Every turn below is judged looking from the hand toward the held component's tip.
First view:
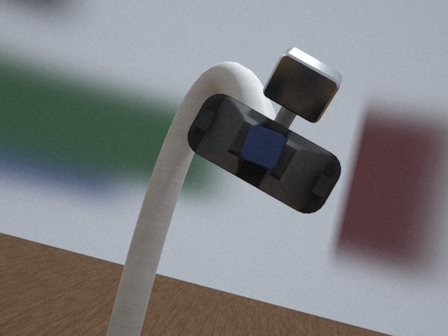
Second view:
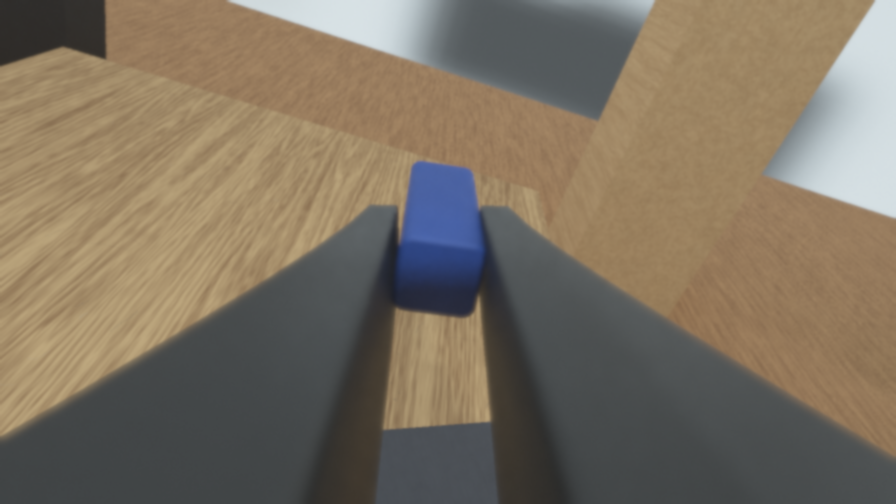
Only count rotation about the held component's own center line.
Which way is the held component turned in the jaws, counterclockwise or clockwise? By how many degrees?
clockwise, 9°
